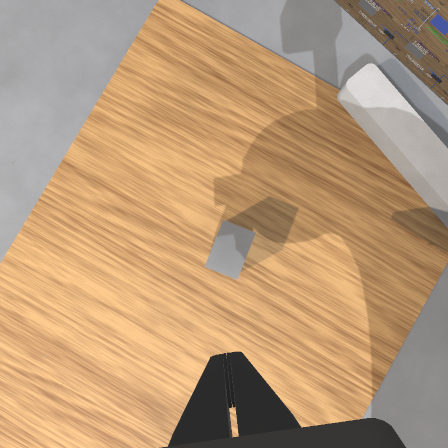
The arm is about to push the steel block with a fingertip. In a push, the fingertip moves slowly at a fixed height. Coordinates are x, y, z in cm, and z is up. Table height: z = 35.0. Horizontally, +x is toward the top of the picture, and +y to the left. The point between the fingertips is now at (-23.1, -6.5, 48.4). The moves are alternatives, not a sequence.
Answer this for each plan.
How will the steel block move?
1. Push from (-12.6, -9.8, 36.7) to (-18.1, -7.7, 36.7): It slides, and turns clockwise by about 25° (seen from above).
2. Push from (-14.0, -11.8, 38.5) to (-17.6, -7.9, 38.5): It slides along with almost no turn.
